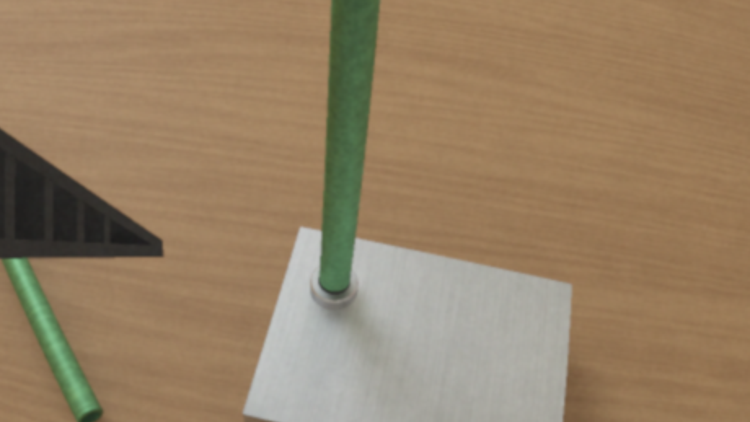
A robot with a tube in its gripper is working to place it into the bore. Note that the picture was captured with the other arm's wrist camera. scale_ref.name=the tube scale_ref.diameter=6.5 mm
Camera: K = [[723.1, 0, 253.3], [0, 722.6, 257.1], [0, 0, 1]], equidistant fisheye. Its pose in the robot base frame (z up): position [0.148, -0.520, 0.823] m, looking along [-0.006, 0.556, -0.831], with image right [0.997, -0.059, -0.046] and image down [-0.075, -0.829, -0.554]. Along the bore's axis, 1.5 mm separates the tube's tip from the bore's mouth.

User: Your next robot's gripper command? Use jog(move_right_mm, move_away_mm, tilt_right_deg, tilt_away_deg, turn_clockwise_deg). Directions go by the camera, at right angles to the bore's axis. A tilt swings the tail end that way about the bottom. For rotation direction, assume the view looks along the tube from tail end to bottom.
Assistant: jog(-0.1, 0.1, 0, 0, 0)
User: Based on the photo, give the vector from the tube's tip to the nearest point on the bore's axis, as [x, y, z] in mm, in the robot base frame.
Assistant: [0.0, 0.1, 0.0]
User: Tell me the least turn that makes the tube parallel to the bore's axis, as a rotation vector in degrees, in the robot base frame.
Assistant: [0, 0, 0]
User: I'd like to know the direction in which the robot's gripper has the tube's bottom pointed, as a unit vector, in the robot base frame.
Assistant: [0.00, 0.00, -1.00]
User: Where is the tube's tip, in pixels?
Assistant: (334, 277)
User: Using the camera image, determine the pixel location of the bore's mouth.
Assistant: (334, 280)
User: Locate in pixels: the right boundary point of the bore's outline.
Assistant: (350, 282)
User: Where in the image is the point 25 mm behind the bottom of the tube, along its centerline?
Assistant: (341, 201)
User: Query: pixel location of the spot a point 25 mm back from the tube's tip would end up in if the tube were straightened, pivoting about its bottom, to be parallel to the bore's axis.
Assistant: (341, 201)
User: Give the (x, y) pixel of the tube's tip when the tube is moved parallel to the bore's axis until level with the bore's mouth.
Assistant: (334, 281)
